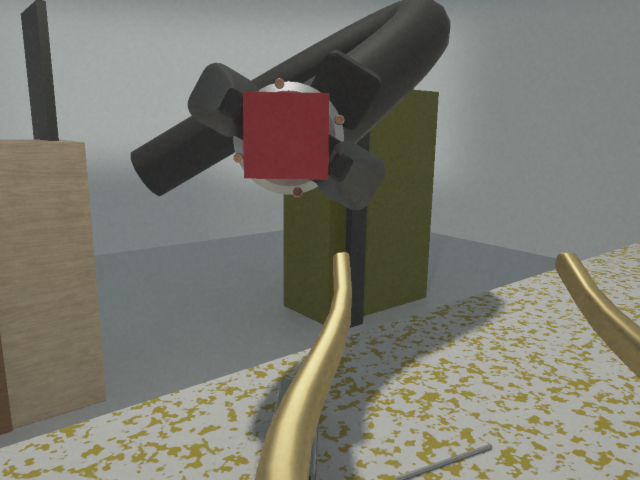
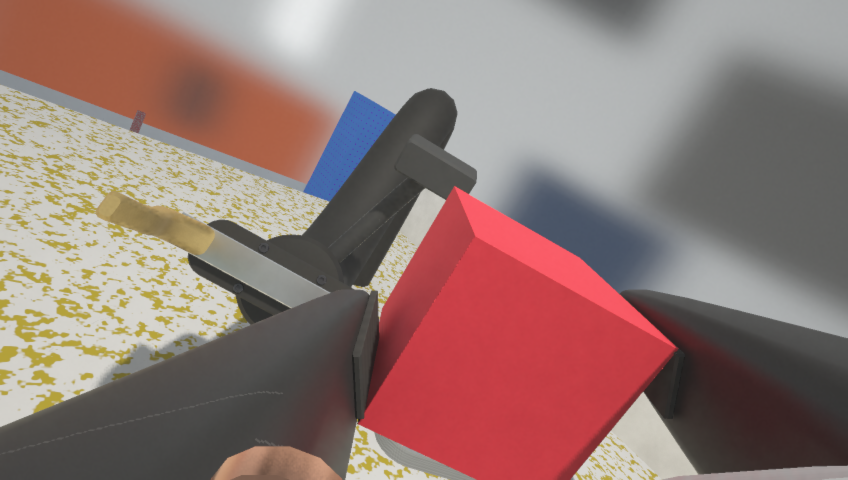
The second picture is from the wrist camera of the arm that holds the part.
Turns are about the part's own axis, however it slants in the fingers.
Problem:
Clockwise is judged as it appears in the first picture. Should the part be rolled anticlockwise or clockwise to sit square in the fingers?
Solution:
clockwise

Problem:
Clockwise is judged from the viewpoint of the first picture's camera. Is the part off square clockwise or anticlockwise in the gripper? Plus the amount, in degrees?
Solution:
anticlockwise, 29.7°

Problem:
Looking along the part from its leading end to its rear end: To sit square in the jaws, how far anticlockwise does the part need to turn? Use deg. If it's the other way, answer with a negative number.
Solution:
-29.7

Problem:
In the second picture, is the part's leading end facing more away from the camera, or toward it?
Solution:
away

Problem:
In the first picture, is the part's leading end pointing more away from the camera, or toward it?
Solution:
toward

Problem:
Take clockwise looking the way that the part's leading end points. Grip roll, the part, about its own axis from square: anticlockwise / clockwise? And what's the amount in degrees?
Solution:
clockwise, 29.7°
